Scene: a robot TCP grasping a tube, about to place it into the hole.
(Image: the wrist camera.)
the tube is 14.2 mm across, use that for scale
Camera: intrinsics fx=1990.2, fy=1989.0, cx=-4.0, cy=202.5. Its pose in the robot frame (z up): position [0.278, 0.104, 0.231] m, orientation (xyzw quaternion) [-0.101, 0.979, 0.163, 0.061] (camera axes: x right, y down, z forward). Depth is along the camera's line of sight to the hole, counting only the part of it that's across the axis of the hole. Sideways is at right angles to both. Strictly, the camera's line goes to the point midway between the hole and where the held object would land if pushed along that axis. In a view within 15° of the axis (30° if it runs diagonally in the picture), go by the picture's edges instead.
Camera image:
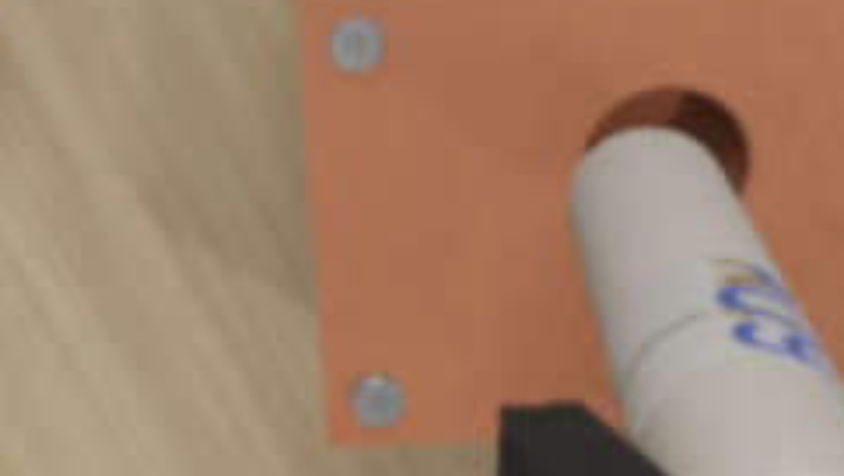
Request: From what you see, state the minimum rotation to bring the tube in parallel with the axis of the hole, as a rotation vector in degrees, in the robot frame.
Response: [-1, -2, 0]
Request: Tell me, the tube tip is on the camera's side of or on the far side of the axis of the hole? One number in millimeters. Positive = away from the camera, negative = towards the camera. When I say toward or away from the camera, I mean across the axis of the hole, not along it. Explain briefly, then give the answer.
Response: Leading end at (645, 200), hole at (667, 167)
Gap along the axis ≈ 12.7 mm
Pushed straight in, it lands at (625, 160)
Its miss has a component of 24.1 px towards the camera
Scale that way ≈ 9.71 px/mm
Offset = 24.1 / 9.71 = 2.5 mm
Final answer: -2.5
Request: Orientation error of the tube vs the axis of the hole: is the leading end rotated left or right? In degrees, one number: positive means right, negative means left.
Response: 1
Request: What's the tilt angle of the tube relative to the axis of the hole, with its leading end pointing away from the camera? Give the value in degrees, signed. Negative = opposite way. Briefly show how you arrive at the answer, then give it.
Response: If it were straight, the tube would be seen about 20° from end-on
It's seen about 18° from end-on
Its rear end leans 20 - 18 = 2° towards the camera, so its leading end points away from the camera
Final answer: 2
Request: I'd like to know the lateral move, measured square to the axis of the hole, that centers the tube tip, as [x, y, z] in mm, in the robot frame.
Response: [-4.0, -0.2, 0.0]
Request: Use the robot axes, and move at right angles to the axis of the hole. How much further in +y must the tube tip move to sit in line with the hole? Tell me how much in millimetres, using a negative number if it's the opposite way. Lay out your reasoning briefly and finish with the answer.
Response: Move right ≈ 3.2 mm, along [-0.75, -0.66, 0.00]
Move away from the camera ≈ 2.5 mm, along [-0.66, 0.75, 0.00]
y: 3.2 × -0.66 + 2.5 × 0.75 = -0.2 mm
Final answer: -0.2
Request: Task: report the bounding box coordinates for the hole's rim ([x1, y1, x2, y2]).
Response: [586, 91, 749, 241]
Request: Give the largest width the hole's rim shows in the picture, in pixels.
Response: 165 px
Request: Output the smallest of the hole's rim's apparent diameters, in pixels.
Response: 148 px
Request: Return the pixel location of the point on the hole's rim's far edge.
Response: (702, 233)
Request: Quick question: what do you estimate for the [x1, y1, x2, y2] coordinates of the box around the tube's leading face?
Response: [574, 133, 717, 265]
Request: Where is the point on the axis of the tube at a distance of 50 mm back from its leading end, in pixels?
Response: (729, 405)
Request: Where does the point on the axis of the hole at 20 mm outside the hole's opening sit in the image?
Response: (704, 232)
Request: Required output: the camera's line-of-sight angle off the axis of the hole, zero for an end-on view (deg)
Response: 19°
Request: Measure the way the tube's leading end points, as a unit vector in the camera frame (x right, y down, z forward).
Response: [0.19, -0.28, 0.94]
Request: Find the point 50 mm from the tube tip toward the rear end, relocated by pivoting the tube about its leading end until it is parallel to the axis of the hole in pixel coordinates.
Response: (757, 422)
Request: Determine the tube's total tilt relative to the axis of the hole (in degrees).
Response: 3°
